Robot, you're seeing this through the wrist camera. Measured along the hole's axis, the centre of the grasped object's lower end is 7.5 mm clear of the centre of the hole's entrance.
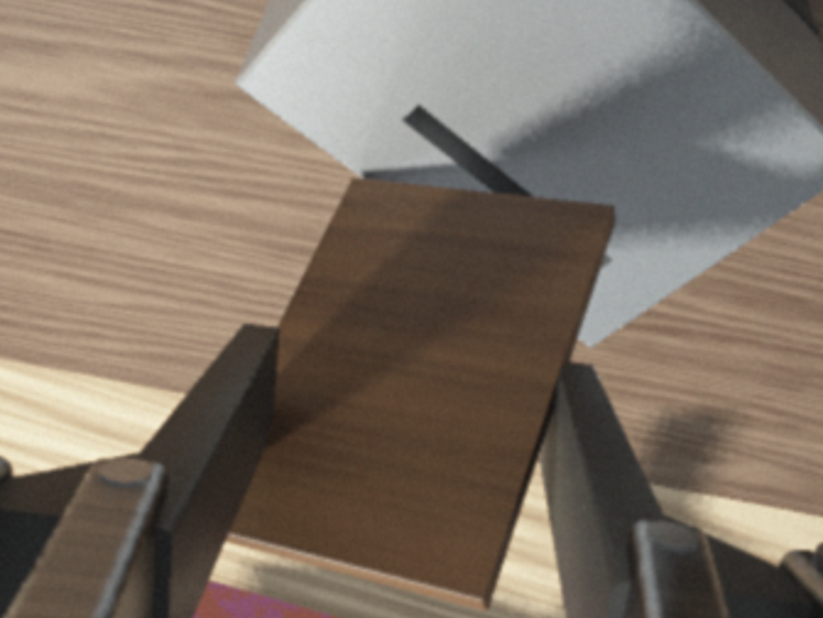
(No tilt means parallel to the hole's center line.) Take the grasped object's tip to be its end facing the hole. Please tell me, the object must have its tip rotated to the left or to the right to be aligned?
To the left.
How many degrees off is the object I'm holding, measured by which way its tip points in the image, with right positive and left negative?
14°
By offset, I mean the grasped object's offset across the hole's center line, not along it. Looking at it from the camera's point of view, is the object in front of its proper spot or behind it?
front
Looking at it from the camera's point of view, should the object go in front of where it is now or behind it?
behind
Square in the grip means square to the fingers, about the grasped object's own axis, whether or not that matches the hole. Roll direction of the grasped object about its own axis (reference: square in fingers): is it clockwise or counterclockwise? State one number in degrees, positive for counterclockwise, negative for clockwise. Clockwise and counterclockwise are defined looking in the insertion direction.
18
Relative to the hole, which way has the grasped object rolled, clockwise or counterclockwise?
Counterclockwise
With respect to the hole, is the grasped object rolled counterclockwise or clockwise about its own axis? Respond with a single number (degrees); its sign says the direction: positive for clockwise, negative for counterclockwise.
-52
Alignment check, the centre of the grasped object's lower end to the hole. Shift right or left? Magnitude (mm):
Right, 5 mm
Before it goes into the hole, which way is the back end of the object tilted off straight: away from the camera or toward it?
The back end is tilted 14° away from the camera.
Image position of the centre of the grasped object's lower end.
(479, 197)
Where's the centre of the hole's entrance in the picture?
(512, 193)
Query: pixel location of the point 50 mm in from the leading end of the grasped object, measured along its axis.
(361, 478)
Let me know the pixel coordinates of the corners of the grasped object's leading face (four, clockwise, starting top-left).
(352, 176), (614, 204), (616, 220), (358, 191)
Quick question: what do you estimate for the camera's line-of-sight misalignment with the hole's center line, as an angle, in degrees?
36°
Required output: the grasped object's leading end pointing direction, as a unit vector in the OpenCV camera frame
[0.33, -0.81, 0.48]
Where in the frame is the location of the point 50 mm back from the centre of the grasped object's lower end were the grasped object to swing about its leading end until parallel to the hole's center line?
(456, 445)
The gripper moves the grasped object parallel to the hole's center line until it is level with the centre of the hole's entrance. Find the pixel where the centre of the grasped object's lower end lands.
(481, 169)
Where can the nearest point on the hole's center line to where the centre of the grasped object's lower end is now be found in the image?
(510, 221)
